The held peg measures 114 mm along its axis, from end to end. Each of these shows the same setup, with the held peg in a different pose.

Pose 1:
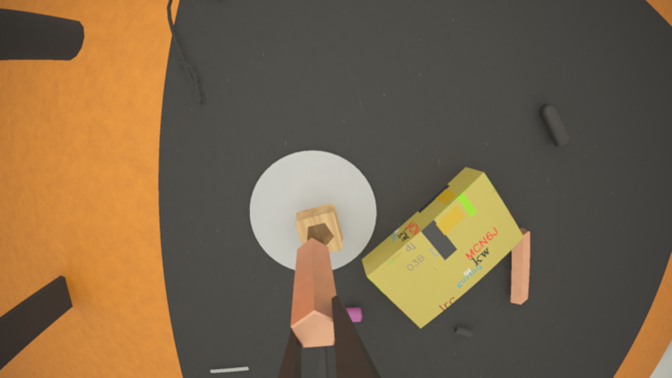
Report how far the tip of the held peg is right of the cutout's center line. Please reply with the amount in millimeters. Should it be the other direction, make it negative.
-5.3

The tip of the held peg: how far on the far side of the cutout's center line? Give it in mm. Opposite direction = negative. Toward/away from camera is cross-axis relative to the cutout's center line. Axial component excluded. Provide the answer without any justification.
-3.0

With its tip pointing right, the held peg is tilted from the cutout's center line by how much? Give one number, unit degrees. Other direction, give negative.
-3
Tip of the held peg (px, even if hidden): (313, 252)
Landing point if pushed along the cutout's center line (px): (314, 232)

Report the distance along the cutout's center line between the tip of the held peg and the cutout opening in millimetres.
Can't tell exactly from this far: probably 43 to 76 mm. A closer look would settle it.

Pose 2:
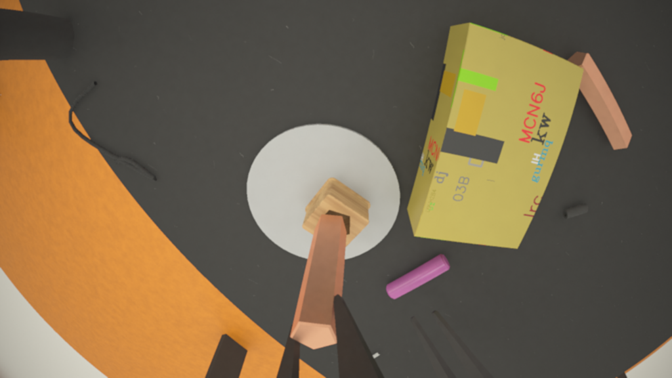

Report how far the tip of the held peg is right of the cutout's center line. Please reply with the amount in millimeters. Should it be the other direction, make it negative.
-3.3

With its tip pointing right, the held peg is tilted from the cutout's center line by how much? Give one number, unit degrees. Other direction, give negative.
0
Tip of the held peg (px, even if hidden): (331, 226)
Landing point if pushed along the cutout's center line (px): (331, 224)
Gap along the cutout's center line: 2.4 mm

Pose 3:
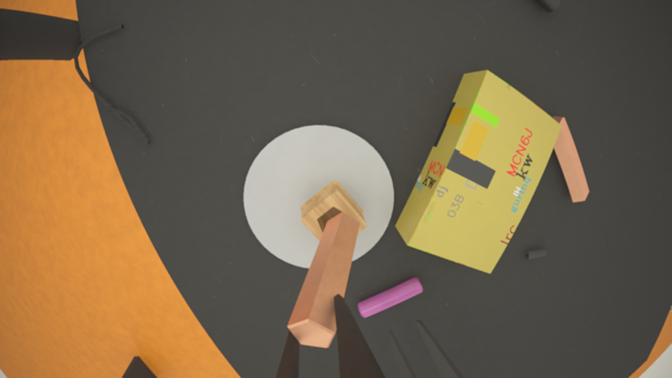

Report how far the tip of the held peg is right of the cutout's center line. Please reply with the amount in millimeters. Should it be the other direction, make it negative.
8.0

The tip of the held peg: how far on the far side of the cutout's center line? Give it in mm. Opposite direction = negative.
-0.1

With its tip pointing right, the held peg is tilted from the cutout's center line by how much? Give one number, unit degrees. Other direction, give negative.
16
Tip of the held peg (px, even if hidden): (344, 225)
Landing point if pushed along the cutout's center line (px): (343, 221)
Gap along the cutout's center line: 9.2 mm

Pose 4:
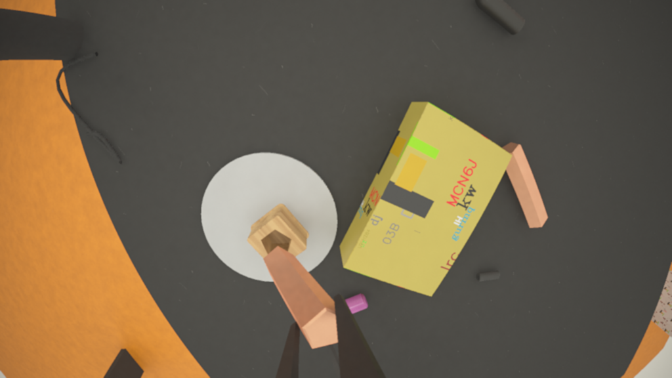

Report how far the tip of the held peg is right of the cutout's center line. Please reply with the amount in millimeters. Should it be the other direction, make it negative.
5.1

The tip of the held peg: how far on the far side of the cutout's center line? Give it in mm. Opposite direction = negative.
1.7

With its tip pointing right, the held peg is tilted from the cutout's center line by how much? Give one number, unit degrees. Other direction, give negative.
-17
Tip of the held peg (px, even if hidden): (278, 261)
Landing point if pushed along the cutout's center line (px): (281, 246)
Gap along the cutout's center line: 27.6 mm
